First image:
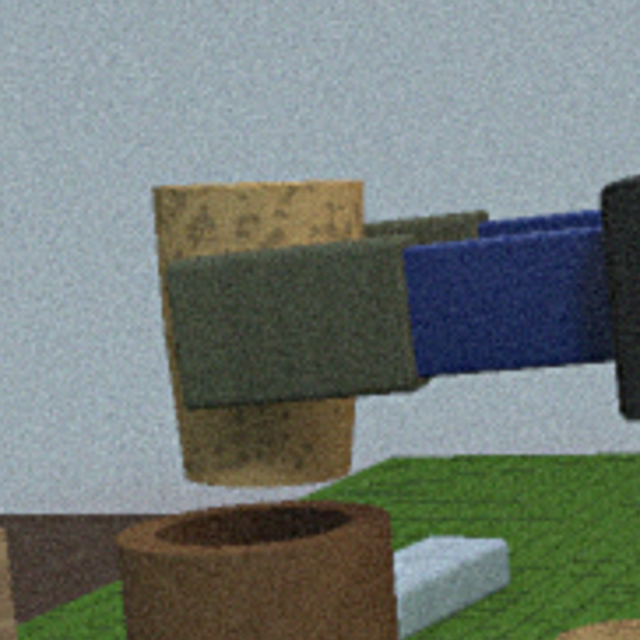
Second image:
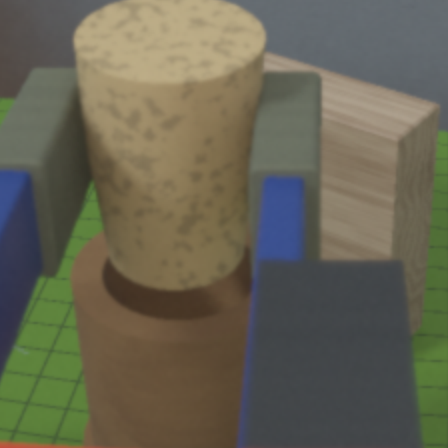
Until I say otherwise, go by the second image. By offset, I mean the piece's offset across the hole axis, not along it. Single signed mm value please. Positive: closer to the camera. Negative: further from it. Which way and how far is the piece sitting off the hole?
2.8
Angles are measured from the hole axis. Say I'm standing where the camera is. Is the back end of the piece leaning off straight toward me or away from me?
Toward
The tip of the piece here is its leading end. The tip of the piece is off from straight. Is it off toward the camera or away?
away
